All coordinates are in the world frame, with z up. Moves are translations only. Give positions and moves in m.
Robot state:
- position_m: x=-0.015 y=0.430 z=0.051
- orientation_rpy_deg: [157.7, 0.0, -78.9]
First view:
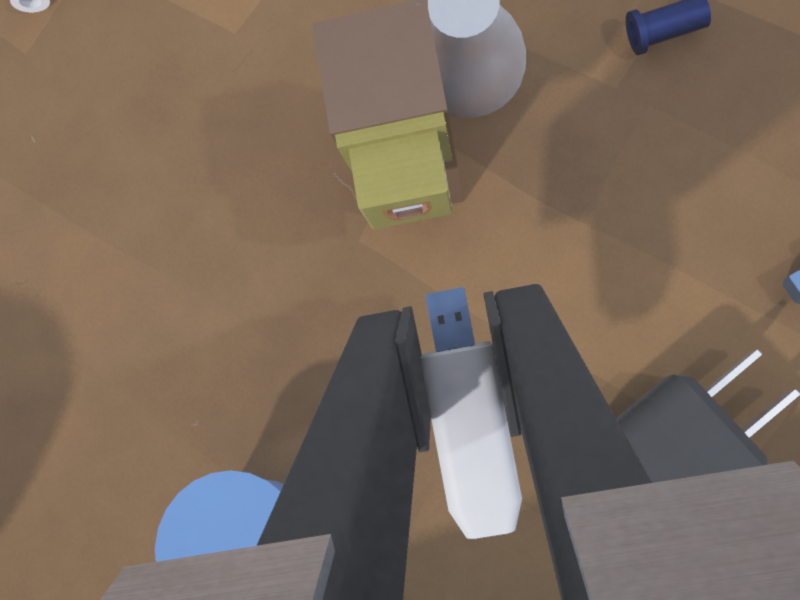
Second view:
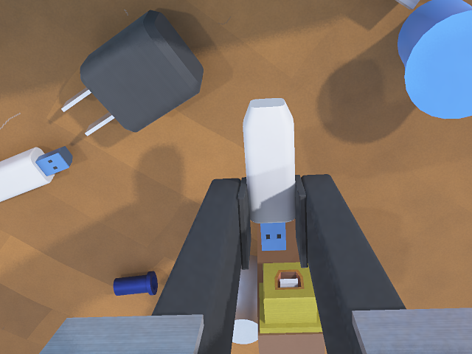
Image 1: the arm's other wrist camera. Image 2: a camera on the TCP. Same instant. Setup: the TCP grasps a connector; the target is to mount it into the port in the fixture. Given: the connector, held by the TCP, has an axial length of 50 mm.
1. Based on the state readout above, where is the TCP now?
x=-0.015 y=0.430 z=0.051
